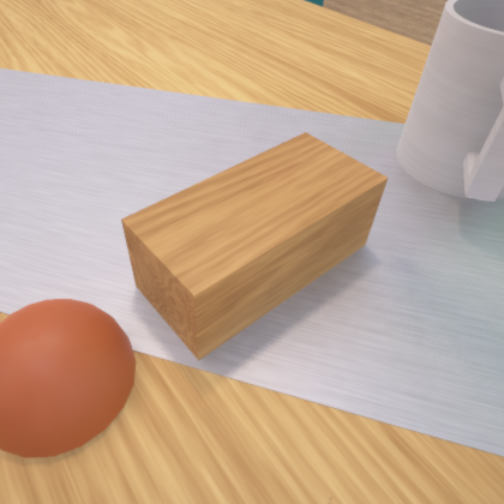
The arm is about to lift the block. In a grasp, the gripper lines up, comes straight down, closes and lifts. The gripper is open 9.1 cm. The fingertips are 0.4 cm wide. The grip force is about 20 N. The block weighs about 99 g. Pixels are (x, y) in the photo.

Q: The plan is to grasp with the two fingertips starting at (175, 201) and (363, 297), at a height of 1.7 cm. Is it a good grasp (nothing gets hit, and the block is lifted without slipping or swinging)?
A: Yes.
